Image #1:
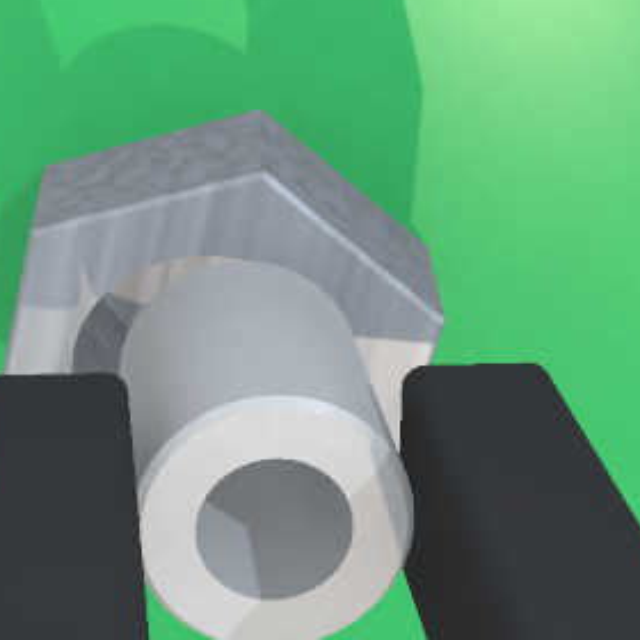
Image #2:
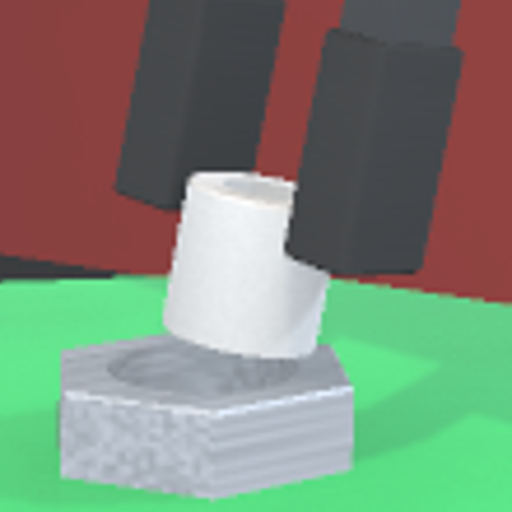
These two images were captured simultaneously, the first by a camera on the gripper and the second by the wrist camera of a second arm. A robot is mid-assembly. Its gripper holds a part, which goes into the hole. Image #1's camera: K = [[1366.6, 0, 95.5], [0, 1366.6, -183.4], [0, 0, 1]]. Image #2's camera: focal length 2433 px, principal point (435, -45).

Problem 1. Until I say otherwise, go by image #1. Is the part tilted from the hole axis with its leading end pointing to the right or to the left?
Left
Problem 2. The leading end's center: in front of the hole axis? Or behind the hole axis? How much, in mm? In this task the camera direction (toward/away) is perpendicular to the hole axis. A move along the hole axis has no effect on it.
3.3 mm in front
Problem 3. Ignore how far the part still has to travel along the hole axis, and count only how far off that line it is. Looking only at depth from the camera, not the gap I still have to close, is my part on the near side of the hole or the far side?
It's on the near side.
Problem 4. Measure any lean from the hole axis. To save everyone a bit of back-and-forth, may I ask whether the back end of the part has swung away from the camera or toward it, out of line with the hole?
Toward
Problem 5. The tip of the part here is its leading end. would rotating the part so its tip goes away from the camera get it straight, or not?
no
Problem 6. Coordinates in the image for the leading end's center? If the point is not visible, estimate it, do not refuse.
(238, 371)
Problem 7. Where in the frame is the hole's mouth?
(211, 376)
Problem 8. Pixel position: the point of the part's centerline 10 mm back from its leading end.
(259, 465)
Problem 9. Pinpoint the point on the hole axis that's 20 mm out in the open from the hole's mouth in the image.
(207, 612)
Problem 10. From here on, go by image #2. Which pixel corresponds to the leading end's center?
(238, 334)
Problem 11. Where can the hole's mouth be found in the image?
(203, 367)
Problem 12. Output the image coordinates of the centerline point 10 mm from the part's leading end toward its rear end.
(256, 242)
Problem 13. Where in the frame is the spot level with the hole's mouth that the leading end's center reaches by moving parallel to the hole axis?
(238, 364)
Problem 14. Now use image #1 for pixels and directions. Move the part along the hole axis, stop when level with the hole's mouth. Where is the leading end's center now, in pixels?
(238, 339)
